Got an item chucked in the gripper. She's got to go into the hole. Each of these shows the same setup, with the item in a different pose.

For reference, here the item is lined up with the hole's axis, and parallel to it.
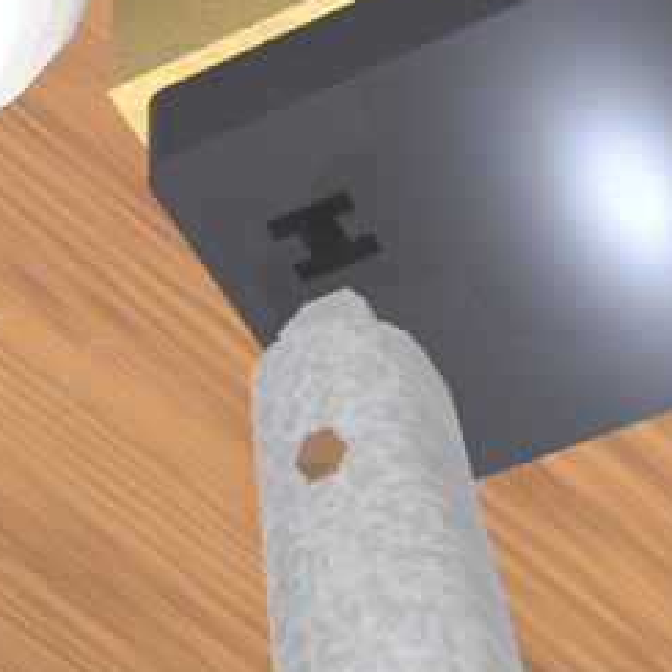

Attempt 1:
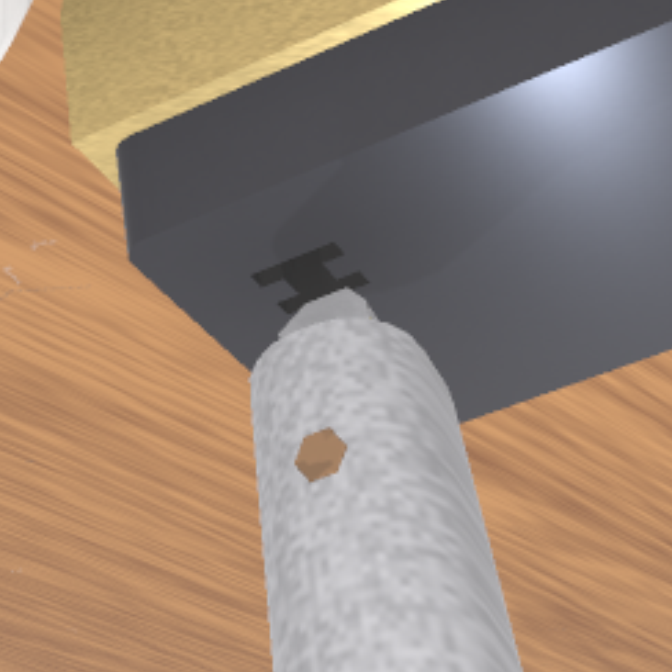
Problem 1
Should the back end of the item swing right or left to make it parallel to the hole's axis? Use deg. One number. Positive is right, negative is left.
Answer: +4

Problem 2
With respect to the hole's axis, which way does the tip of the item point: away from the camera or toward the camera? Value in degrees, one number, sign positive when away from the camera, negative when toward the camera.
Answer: +16

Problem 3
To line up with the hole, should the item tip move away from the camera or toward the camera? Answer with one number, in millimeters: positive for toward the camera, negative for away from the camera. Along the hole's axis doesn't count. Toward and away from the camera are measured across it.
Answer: -0.4

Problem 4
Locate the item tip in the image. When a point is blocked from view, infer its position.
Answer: (336, 310)

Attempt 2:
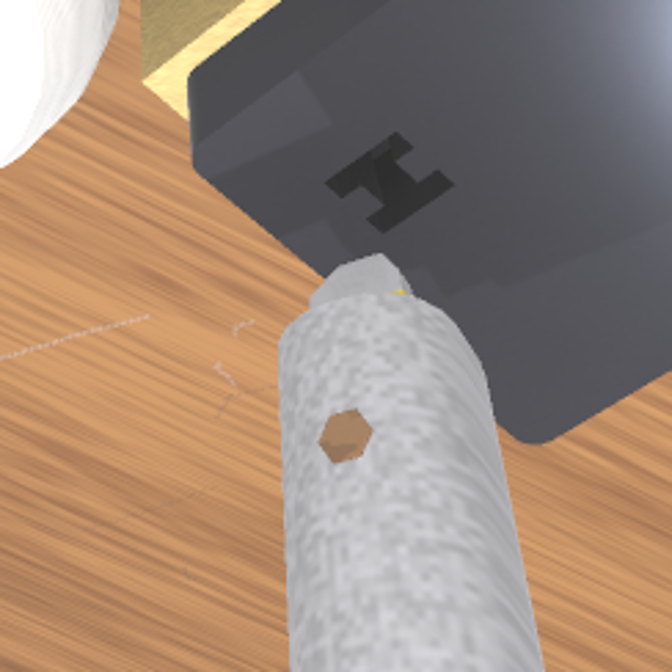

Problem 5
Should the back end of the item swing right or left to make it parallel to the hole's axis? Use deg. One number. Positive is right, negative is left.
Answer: +5

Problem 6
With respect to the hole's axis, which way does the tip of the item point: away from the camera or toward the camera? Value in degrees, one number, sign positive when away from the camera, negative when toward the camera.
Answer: -3

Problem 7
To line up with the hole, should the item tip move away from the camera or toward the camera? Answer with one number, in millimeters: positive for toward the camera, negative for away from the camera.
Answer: +3.3

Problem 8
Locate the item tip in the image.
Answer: (369, 274)

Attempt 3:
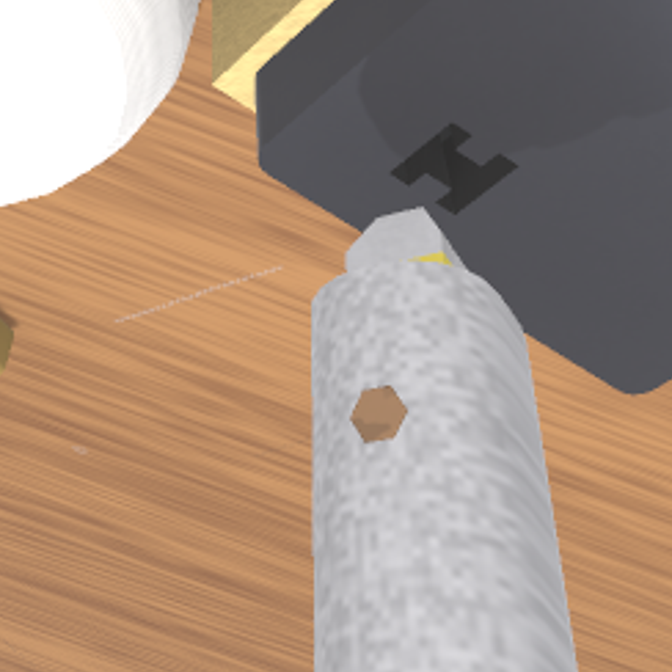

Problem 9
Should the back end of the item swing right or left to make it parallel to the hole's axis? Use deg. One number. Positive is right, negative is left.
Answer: +5

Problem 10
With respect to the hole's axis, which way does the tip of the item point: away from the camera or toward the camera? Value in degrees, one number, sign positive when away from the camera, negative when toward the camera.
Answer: -6

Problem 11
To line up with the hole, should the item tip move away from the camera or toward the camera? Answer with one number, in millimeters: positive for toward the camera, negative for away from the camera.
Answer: -5.6

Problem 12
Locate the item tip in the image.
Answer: (409, 226)

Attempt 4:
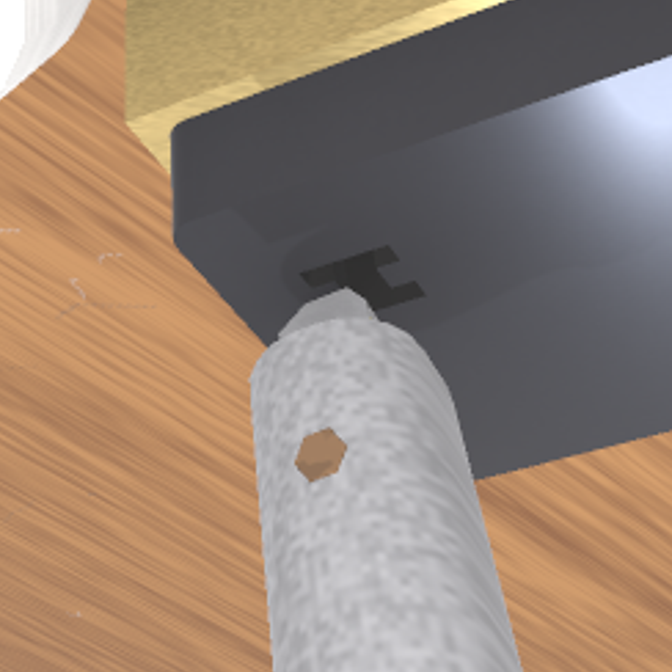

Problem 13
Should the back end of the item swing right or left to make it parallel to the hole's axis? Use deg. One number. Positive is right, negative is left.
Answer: -1

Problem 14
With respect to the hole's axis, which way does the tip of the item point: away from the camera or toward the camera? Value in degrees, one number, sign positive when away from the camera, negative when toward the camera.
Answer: +12

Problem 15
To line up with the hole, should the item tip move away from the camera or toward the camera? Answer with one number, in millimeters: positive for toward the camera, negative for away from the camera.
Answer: +2.4

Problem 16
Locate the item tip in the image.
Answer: (336, 310)
